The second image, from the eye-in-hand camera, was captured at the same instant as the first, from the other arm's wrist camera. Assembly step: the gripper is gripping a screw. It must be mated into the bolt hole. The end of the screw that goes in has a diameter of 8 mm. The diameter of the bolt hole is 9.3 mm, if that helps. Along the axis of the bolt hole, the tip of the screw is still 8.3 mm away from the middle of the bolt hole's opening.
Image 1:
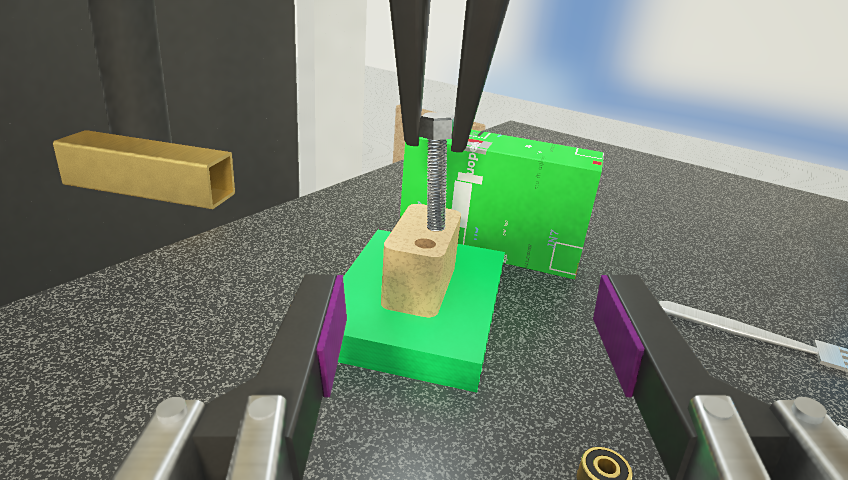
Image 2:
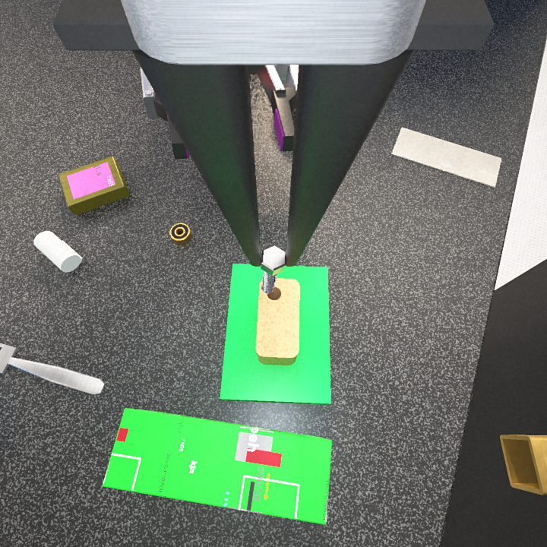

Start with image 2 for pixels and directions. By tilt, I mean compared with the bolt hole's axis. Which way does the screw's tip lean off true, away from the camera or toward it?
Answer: Away
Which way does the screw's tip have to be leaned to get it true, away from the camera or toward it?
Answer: Toward
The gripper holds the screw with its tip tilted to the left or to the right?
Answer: The tip is tilted to the left.
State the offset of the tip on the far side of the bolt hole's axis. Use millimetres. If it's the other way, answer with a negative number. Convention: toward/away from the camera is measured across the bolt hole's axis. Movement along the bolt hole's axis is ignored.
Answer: 0.8
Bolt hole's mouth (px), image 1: (425, 243)
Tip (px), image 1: (436, 228)
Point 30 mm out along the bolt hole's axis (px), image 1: (431, 177)
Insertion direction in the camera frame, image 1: [-0.09, 0.89, 0.46]
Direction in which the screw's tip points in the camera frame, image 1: [-0.01, 0.91, 0.42]
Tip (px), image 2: (267, 287)
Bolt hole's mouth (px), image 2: (274, 293)
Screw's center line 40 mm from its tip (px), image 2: (273, 262)
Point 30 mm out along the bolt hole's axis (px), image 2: (274, 275)
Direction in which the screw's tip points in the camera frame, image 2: [-0.09, 0.37, 0.93]
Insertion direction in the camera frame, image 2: [0.00, 0.40, 0.92]
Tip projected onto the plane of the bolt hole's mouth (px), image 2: (267, 292)
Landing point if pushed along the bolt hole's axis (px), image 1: (434, 245)
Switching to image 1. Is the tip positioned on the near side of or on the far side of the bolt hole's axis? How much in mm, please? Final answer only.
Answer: Near side, 1.3 mm
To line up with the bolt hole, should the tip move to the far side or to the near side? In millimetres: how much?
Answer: Far side, 1.3 mm
